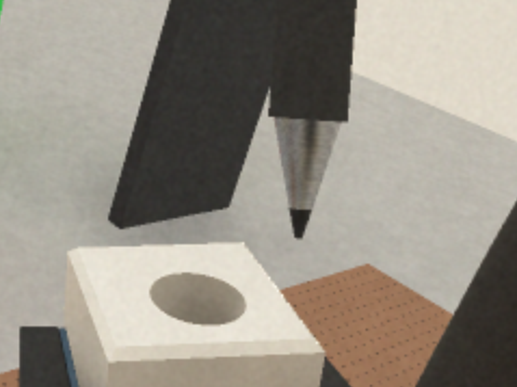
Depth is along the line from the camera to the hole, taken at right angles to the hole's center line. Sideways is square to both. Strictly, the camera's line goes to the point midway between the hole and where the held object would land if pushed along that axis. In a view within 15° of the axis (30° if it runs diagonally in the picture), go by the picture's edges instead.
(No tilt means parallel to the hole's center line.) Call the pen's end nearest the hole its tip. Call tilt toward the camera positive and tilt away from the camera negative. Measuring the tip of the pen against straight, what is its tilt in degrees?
+20°
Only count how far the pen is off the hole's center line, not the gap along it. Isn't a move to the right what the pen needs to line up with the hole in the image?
No
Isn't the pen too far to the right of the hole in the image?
Yes
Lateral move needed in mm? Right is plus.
-10.1 mm
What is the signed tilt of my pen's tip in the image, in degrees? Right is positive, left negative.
3°
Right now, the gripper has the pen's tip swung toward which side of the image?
Right
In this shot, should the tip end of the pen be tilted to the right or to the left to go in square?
It should be tilted to the left.
